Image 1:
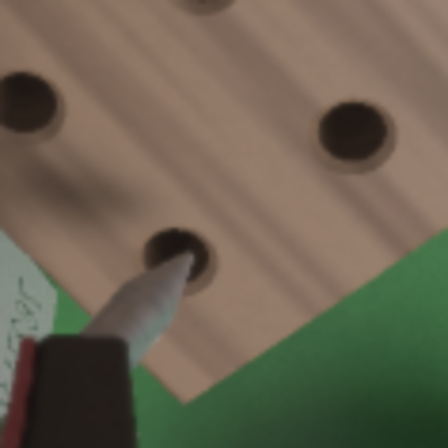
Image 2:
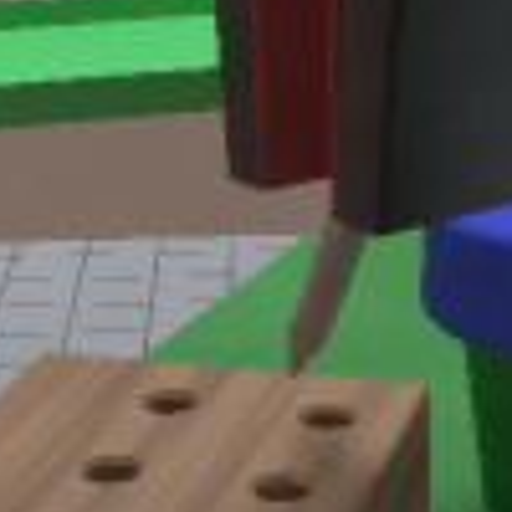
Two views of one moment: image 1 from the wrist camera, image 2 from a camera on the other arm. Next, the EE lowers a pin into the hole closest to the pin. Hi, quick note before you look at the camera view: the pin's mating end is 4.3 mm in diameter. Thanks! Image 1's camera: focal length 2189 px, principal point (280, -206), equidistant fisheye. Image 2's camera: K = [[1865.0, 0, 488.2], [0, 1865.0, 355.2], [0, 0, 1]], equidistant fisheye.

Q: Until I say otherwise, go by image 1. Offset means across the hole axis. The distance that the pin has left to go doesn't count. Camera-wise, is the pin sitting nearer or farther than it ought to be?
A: nearer
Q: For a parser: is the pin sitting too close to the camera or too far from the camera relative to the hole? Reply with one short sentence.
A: It is too close to the camera.
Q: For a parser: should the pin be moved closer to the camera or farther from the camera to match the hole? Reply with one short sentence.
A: It should be moved farther from the camera.
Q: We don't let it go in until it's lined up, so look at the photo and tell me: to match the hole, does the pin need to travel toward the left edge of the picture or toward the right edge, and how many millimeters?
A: Toward the left edge, 1.0 mm
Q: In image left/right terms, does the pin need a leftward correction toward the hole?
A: Yes
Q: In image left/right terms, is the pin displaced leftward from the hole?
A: No
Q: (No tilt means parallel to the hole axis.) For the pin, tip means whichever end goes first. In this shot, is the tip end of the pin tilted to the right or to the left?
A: It's tilted to the right.
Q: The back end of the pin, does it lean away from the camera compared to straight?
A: Yes
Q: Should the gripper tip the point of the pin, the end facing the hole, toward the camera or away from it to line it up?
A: Away from it
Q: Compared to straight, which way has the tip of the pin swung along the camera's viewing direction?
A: Toward the camera
